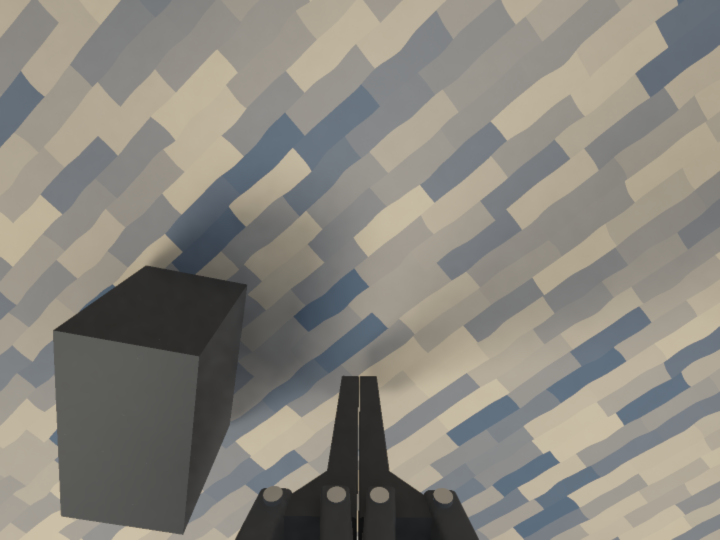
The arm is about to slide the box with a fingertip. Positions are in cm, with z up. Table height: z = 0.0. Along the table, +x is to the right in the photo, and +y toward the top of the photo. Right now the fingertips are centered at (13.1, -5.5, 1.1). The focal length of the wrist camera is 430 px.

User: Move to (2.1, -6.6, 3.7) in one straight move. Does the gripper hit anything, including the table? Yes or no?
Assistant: Yes

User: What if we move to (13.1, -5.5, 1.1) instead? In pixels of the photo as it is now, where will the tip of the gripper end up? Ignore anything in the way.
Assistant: (359, 397)
